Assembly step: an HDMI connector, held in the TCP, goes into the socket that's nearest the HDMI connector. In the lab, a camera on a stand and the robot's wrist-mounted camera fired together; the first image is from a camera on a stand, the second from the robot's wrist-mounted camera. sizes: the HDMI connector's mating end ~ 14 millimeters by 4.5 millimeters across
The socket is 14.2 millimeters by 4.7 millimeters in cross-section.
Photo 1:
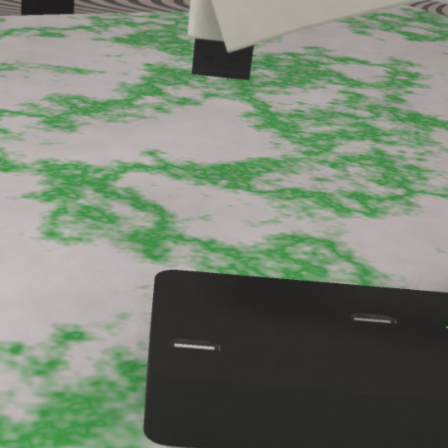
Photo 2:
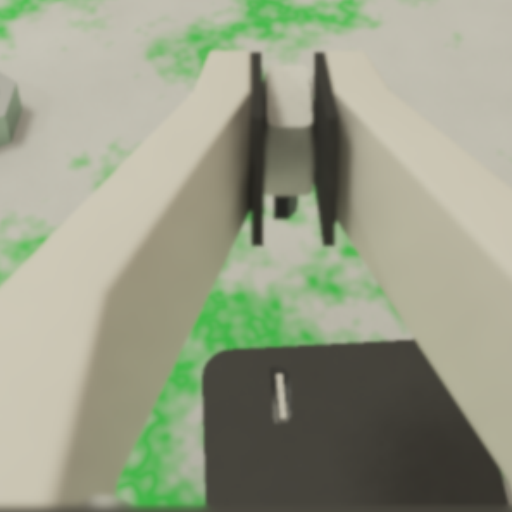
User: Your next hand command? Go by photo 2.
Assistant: Twist the HDMI connector 3° counterclockwise, as seen from its back end. Move the HDMI connector 1.4 mm right and 1.1 mm towards the camera. Then push it straight in.
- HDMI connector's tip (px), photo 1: [220, 75]
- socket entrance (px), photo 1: [194, 344]
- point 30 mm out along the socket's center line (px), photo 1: [205, 247]
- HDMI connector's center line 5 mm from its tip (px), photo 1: [222, 54]
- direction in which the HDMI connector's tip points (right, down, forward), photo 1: [-0.08, 0.88, 0.47]
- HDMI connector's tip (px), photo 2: [284, 190]
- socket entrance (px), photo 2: [281, 393]
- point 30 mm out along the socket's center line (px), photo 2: [284, 326]
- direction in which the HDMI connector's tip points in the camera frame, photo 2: [0.00, 0.74, 0.68]
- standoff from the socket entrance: 76.0 mm
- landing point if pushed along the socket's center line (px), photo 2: [275, 389]
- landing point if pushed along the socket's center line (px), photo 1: [190, 345]
